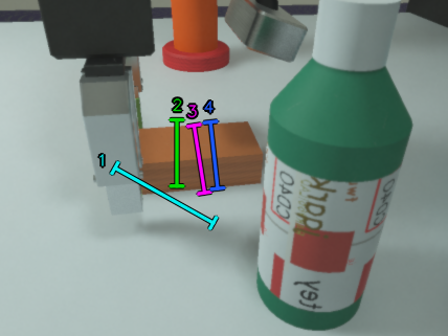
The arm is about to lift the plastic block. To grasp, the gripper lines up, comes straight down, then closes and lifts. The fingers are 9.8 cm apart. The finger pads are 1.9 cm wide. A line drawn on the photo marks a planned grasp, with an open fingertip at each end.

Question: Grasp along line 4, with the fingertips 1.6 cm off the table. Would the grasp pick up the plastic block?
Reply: Yes.
